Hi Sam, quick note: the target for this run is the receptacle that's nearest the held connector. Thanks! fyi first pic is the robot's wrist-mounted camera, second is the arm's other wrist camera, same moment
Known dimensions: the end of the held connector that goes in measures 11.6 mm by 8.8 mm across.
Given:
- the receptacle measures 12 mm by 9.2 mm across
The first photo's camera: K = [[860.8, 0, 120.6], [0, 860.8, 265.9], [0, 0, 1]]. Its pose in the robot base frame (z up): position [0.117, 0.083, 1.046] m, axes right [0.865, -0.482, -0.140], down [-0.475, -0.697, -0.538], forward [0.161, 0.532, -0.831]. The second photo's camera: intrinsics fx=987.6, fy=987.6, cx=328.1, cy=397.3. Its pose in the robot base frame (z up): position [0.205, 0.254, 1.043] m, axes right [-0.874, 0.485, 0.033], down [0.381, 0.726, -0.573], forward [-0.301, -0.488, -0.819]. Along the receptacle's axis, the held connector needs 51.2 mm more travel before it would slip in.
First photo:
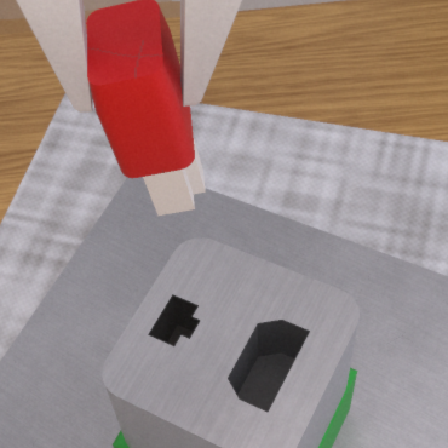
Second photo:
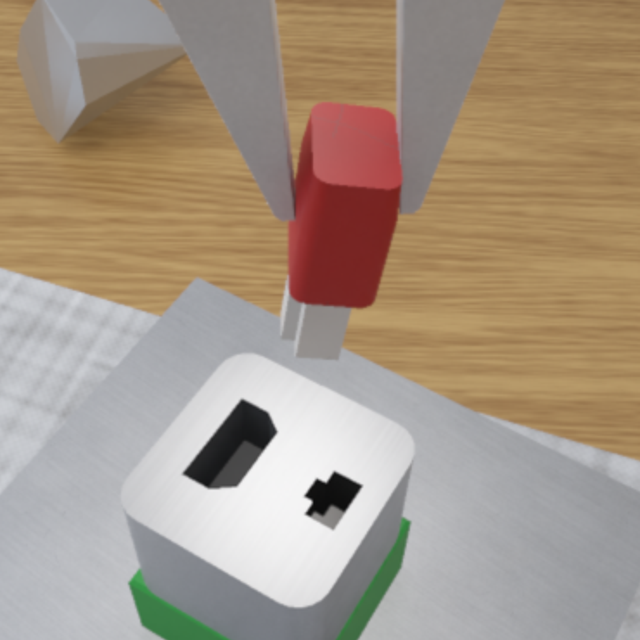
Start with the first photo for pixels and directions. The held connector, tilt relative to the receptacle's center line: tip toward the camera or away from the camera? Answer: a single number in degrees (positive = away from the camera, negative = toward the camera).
0.7

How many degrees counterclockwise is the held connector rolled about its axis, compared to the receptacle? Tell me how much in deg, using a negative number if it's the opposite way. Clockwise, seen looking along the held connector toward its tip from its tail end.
32.1

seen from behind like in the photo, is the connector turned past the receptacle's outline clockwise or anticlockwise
anticlockwise

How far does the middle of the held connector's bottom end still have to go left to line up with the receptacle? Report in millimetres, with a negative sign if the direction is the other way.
4.6

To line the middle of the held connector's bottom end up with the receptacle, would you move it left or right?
left

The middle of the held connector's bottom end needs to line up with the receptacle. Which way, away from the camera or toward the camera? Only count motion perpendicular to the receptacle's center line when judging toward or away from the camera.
away

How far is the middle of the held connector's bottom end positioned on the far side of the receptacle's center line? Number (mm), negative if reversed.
-1.9

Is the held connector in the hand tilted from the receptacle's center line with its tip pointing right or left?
right
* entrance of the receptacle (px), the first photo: (173, 320)
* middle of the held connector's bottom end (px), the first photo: (174, 187)
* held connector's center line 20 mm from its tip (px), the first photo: (149, 115)
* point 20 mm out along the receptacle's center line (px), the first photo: (165, 274)
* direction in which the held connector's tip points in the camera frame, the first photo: [0.25, 0.50, 0.83]
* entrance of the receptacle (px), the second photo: (334, 499)
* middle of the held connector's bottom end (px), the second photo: (315, 330)
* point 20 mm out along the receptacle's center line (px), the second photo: (338, 445)
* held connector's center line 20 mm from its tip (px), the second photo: (335, 238)
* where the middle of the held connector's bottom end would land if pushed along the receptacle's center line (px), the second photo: (310, 493)
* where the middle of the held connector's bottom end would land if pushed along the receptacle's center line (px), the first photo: (194, 324)
